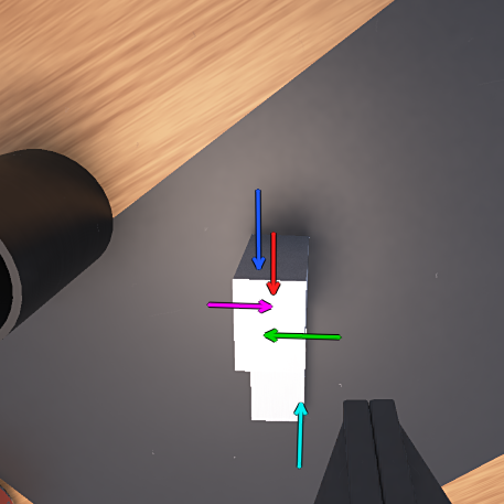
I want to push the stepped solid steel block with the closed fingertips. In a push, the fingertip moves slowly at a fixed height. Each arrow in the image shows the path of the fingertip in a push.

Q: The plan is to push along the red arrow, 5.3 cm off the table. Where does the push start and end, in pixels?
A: From (273, 233) to (273, 292)

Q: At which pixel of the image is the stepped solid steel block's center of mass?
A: (276, 316)

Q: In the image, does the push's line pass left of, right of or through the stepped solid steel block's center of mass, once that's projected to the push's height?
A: Through it

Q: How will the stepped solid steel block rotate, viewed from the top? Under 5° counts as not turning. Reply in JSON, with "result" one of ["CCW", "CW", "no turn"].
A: {"result": "no turn"}
